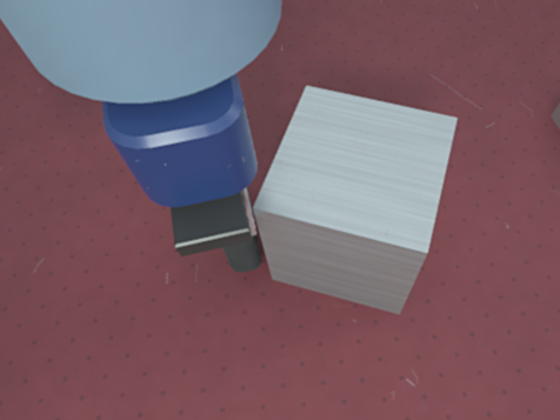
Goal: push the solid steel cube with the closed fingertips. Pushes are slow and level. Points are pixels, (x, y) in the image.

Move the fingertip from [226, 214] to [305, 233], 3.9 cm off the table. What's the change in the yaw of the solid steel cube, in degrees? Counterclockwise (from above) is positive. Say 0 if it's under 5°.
24
